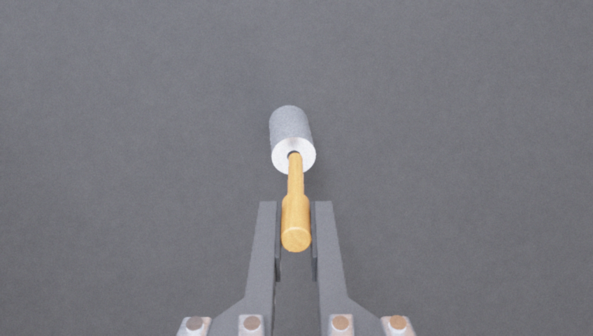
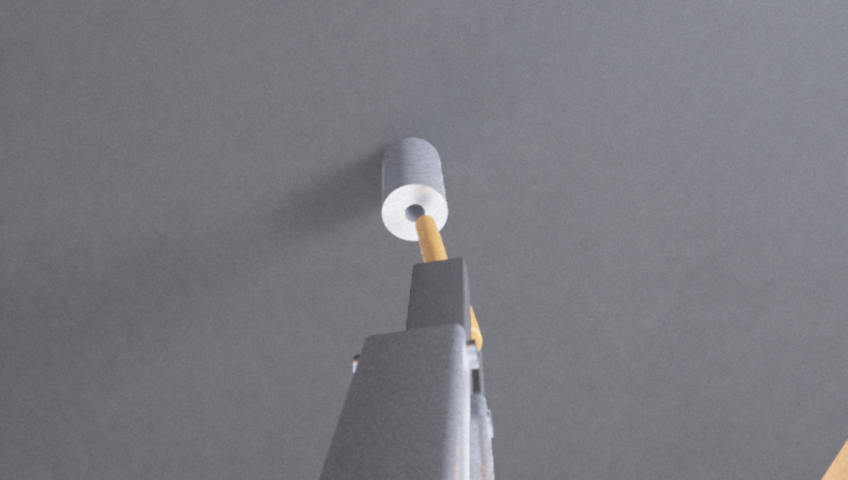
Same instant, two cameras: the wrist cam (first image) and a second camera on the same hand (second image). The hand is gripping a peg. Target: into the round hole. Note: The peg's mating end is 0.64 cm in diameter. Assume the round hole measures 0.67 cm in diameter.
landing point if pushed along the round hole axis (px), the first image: x=294, y=151
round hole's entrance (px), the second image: x=414, y=213
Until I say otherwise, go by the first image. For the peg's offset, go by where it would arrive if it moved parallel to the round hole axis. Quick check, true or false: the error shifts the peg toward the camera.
True
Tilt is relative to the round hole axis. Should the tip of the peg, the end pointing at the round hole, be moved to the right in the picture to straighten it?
No
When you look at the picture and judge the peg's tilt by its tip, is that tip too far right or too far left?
The tip is too far right.
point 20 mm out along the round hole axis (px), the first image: x=297, y=180
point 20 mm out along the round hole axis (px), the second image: x=417, y=249
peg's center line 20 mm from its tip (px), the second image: x=434, y=255
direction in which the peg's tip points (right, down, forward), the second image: [-0.12, -0.47, 0.88]
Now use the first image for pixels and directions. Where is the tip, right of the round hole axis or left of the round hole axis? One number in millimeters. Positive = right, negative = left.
0.7
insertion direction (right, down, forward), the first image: [-0.09, -0.55, 0.83]
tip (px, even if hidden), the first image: x=295, y=158
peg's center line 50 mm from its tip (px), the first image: x=295, y=221
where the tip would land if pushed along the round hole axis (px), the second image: x=424, y=212
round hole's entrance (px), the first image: x=293, y=156
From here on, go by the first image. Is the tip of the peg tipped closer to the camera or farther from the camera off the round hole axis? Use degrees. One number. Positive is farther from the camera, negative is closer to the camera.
6
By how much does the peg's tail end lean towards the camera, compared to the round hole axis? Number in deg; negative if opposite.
6
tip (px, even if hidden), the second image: x=425, y=223
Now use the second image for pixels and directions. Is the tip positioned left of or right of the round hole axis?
right
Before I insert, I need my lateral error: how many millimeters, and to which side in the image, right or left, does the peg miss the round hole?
2.9 mm, right
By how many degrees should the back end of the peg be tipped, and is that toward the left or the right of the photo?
5°, toward the left.
